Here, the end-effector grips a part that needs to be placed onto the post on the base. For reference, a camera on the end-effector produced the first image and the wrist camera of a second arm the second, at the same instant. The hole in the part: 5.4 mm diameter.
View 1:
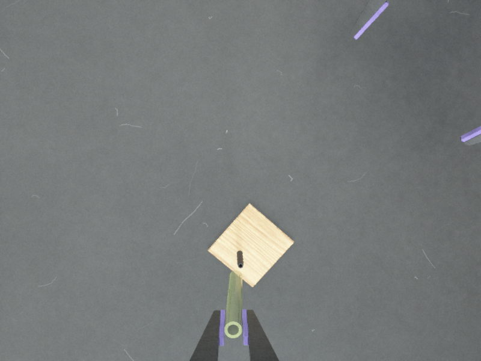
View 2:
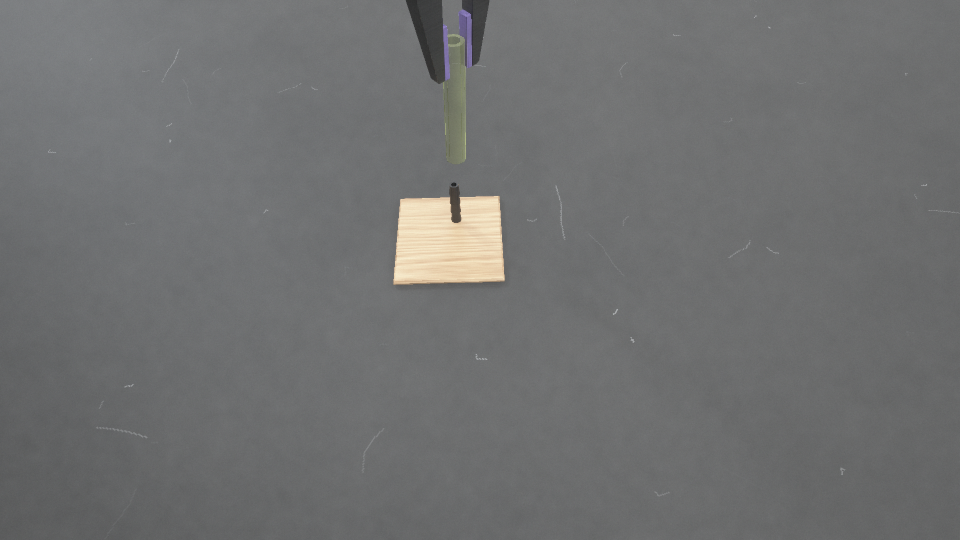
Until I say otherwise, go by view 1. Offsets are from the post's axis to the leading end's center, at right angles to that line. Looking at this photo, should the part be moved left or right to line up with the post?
It should be moved right.

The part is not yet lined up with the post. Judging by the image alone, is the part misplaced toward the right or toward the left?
Toward the left

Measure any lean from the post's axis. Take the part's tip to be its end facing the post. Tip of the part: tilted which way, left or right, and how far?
2.2° to the right

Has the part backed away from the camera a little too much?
Yes

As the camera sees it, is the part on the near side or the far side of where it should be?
the far side

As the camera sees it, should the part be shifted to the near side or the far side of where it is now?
the near side
